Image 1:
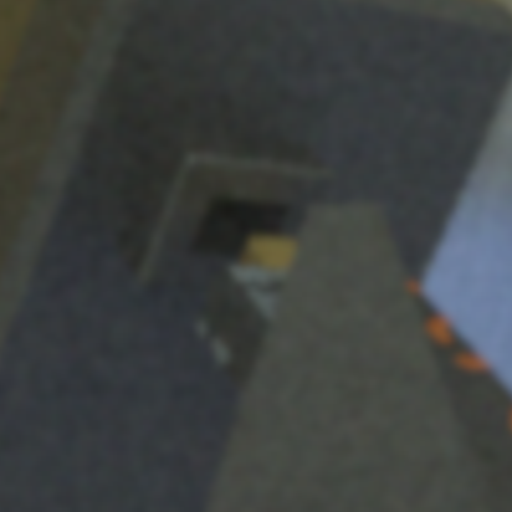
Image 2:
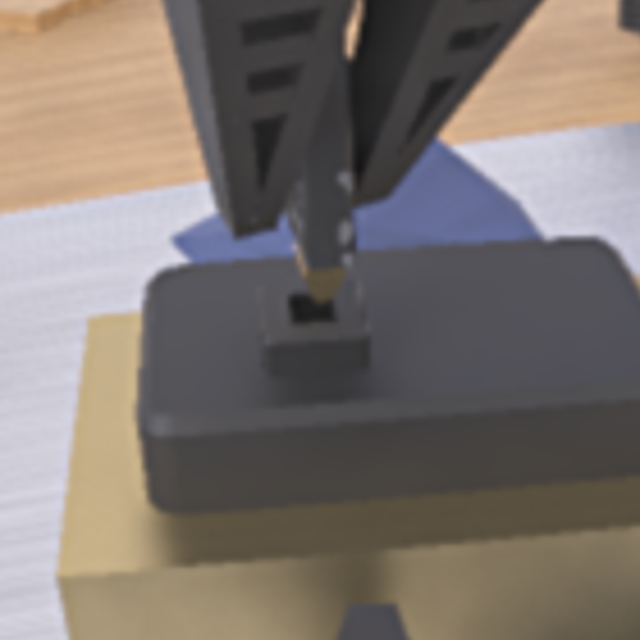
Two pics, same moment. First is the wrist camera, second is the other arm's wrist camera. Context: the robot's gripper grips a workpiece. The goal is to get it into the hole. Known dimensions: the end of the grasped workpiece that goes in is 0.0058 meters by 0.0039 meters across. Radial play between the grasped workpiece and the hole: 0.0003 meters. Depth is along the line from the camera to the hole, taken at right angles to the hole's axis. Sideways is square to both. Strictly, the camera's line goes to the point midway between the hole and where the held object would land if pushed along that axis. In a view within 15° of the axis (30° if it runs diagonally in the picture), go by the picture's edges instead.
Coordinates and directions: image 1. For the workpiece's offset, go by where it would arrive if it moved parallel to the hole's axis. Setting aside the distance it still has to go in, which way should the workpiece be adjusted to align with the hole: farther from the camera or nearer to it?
Nearer
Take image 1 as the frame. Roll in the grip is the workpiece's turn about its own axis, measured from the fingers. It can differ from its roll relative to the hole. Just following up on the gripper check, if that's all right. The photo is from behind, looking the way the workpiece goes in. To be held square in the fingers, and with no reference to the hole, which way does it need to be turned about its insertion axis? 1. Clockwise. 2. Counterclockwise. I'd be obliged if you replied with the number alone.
2
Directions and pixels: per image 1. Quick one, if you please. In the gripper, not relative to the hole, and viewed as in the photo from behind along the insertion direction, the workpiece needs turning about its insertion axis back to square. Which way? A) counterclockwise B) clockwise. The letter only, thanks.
A
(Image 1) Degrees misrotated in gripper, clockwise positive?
+20°
